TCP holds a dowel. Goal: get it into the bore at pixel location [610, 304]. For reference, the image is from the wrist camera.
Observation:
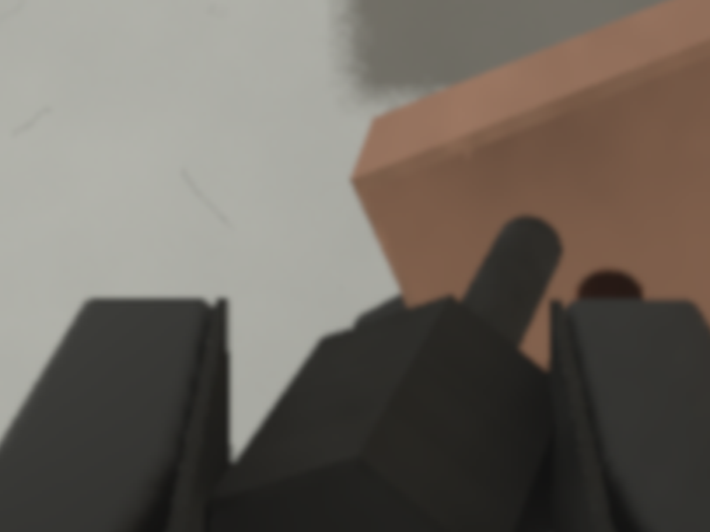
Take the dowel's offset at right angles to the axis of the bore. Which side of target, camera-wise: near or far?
Near.
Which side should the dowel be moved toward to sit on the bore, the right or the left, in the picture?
right
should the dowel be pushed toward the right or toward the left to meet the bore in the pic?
toward the right
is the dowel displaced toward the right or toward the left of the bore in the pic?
toward the left
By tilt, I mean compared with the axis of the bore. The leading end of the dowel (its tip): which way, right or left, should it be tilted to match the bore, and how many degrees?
Left, 7.9°
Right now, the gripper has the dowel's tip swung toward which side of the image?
Right
